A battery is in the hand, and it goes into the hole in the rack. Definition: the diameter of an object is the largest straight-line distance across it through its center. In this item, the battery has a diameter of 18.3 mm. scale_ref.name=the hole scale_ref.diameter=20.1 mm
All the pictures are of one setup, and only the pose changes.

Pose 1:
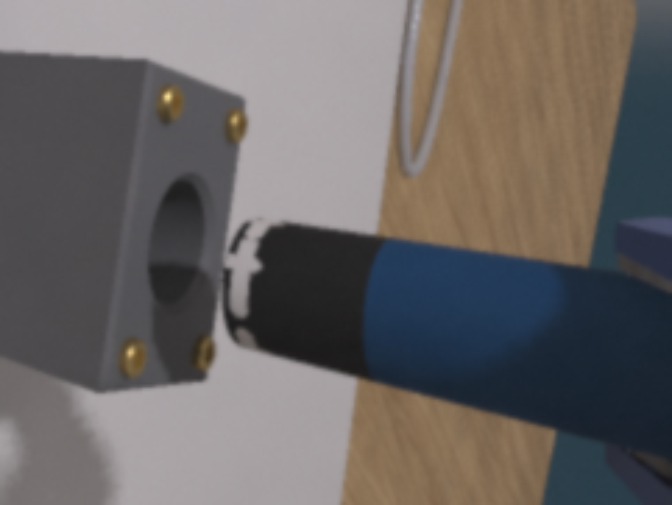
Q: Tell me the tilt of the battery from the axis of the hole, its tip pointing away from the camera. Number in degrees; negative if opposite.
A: +1
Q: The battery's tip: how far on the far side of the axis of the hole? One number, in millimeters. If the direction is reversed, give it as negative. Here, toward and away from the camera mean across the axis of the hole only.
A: -5.8
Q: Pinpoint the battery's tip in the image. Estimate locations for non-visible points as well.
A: [248, 281]

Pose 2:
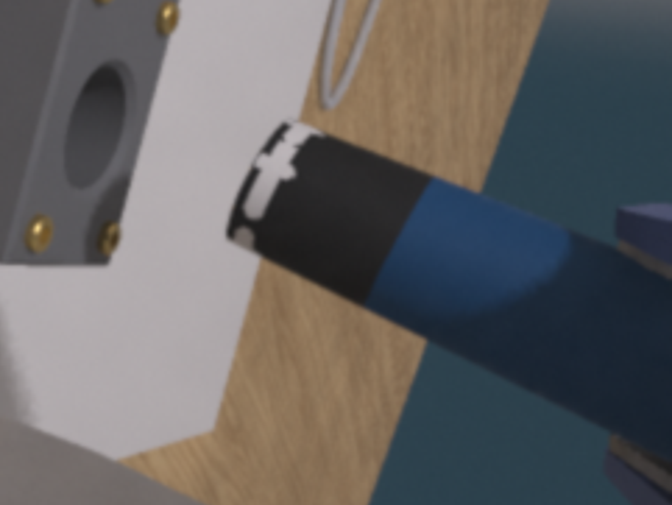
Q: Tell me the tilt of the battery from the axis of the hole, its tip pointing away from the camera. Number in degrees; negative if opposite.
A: -6
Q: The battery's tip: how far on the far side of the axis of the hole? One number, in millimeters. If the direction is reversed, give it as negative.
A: -3.3
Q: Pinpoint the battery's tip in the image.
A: [257, 179]

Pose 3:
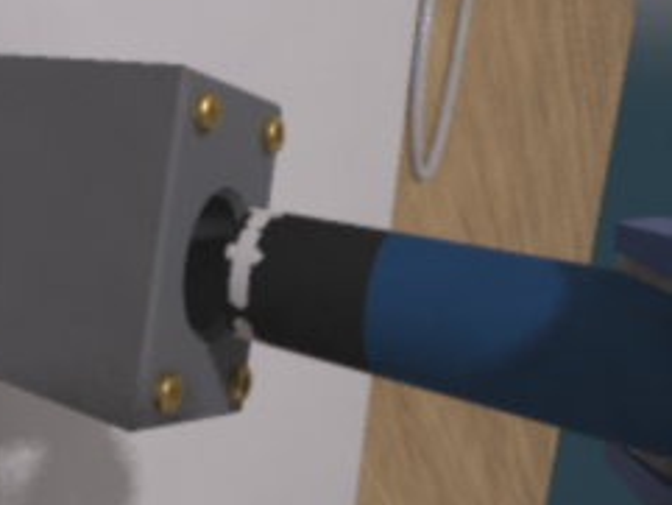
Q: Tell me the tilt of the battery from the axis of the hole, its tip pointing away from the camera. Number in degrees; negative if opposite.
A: 0
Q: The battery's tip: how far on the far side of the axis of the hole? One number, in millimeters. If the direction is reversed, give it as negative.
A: 0.0
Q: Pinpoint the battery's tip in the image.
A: [246, 271]

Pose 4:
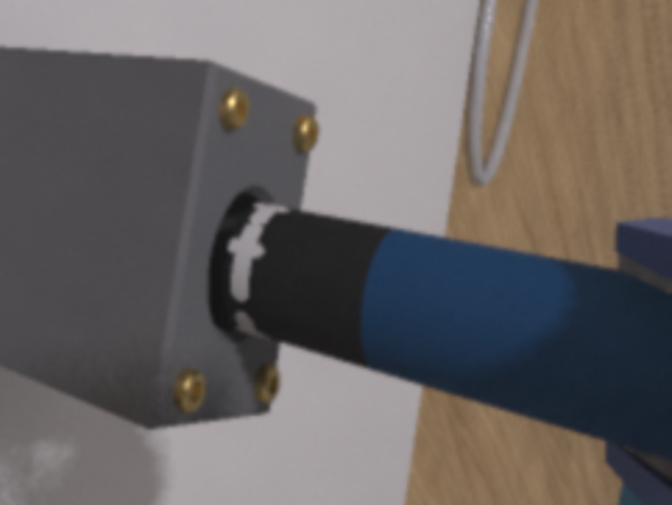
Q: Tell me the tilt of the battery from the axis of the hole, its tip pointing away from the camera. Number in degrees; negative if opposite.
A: 0
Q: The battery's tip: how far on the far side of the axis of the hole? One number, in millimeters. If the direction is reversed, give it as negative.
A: +0.8
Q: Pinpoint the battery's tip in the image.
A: [251, 266]

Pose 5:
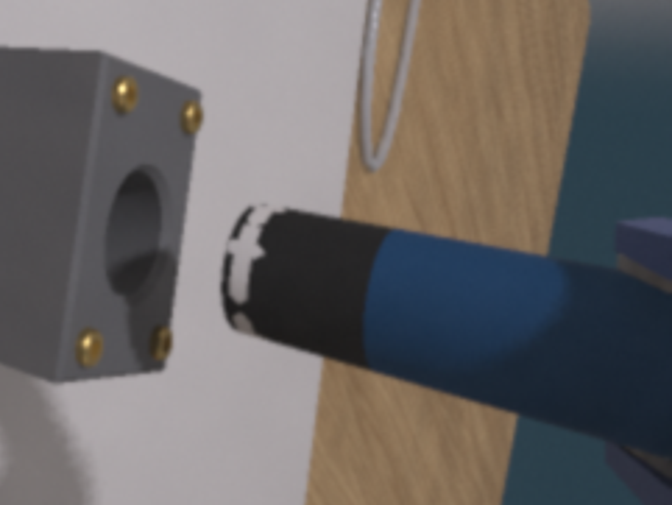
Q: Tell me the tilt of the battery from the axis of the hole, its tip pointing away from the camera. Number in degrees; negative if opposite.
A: +1
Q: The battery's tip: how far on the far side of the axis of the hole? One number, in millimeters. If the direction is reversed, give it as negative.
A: -3.0
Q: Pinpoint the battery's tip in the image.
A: [247, 266]

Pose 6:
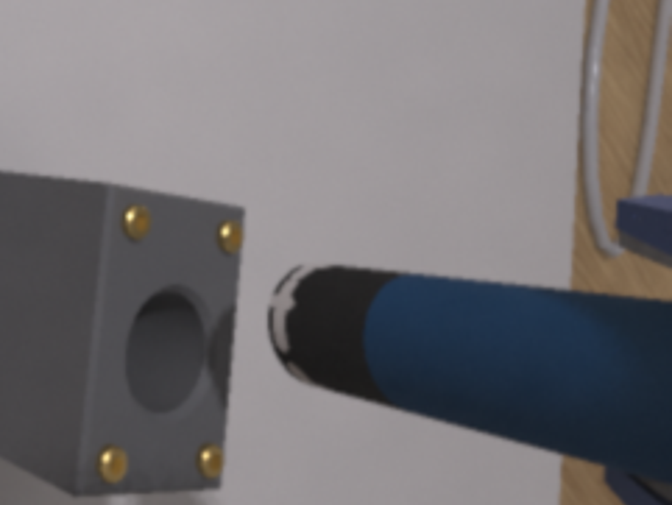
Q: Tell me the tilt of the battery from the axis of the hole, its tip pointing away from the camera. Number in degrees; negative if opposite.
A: +16
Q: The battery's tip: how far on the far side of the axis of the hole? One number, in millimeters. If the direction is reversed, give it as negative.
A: +6.3
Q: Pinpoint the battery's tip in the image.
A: [316, 324]

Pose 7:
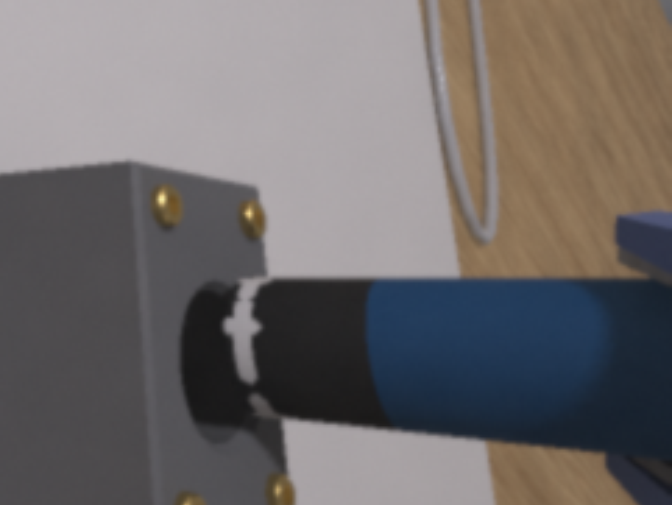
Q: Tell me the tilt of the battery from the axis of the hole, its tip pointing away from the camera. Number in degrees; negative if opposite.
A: -3
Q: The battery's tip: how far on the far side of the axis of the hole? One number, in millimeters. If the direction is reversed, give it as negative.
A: +5.6
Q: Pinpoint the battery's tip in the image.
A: [251, 345]

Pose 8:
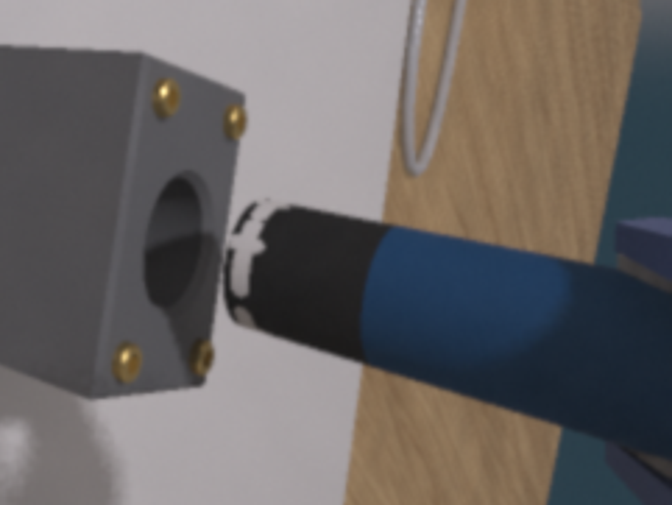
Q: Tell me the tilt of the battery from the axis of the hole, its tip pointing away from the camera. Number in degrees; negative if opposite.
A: +2
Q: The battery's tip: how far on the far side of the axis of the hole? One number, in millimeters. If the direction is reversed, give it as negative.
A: +0.1
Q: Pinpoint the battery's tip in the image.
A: [251, 261]
